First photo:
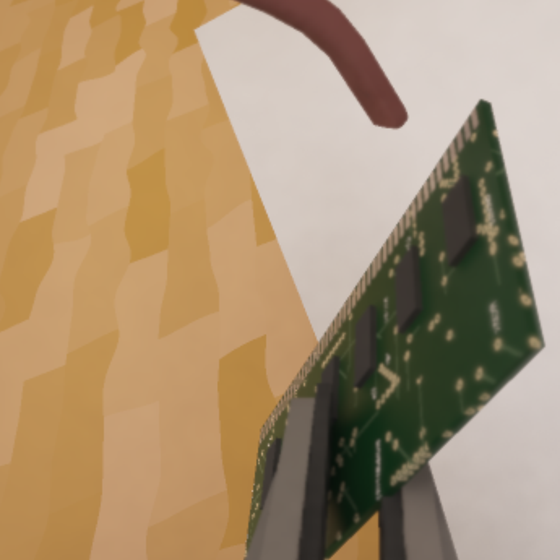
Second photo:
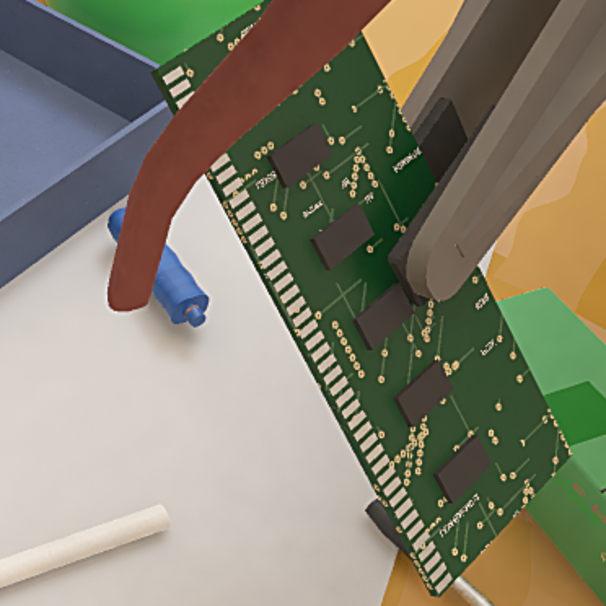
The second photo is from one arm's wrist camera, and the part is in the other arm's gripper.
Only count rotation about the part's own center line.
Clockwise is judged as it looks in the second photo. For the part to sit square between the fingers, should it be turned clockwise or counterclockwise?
clockwise
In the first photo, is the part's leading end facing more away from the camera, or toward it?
away
